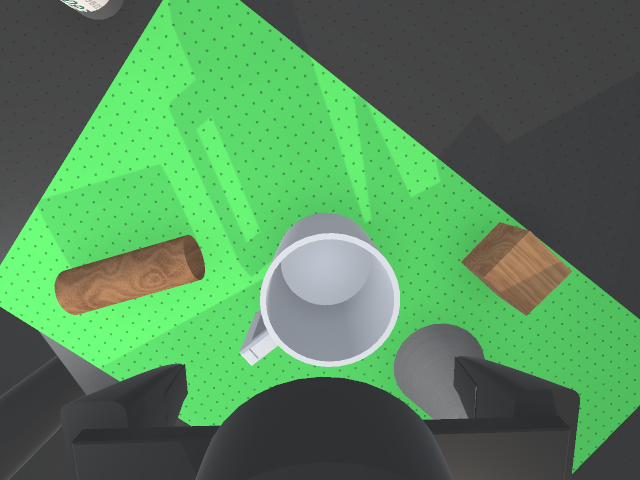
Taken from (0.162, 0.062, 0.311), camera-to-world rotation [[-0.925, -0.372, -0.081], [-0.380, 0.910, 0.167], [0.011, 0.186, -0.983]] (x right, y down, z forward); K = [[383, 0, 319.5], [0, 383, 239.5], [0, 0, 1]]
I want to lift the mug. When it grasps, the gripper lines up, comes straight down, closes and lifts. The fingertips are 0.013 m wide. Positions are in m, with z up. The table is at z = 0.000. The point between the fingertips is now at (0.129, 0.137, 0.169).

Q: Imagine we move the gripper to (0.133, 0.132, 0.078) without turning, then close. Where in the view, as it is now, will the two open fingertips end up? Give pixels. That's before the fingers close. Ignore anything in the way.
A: (230, 291) and (400, 287)

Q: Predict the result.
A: It's held firmly, and lifts cleanly.
